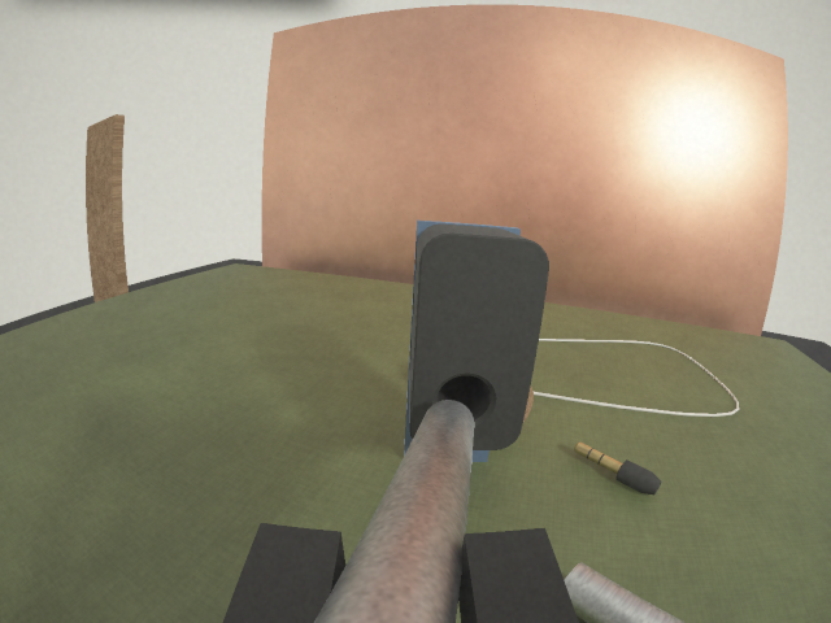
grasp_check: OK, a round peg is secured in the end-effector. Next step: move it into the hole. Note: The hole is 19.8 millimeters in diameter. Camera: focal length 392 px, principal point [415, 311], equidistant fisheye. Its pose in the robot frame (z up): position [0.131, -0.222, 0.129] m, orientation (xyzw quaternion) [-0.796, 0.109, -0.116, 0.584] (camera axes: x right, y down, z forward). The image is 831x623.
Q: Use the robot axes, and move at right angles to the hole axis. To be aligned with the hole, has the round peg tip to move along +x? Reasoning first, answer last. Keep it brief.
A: Move right ≈ 6.9 mm, along [0.92, -0.28, 0.27]
Move to the far side ≈ -1.2 mm, along [0.26, -0.08, -0.96]
x: 6.9 × 0.92 + -1.2 × 0.26 = 6.0 mm
Final answer: Yes
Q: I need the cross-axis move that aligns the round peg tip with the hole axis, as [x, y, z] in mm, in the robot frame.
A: [6.0, -1.8, 3.0]
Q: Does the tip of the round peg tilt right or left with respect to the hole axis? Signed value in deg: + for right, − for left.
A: 7
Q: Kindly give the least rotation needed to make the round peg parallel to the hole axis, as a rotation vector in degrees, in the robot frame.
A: [14, -4, 11]
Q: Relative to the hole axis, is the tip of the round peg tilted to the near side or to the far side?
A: Far side
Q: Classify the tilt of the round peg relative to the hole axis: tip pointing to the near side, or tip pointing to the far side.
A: Far side
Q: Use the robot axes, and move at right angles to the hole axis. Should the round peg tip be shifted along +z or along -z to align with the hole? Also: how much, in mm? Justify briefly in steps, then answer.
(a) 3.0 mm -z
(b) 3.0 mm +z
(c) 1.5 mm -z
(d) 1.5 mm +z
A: Move right ≈ 6.9 mm, along [0.92, -0.28, 0.27]
Move to the far side ≈ -1.2 mm, along [0.26, -0.08, -0.96]
z: 6.9 × 0.27 + -1.2 × -0.96 = 3.0 mm
Final answer: b
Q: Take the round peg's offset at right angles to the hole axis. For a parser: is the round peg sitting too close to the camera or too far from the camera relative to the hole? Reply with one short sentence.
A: It is too far from the camera.
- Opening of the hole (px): [464, 402]
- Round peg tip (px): [448, 424]
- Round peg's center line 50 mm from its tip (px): [429, 494]
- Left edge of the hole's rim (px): [437, 408]
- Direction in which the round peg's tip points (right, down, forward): [0.16, -0.03, 0.99]
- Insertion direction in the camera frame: [-0.02, -0.29, 0.96]
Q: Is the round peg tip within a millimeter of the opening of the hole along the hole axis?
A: No
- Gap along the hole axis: 9.9 mm
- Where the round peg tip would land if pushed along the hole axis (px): [446, 409]
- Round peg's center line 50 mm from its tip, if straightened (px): [467, 538]
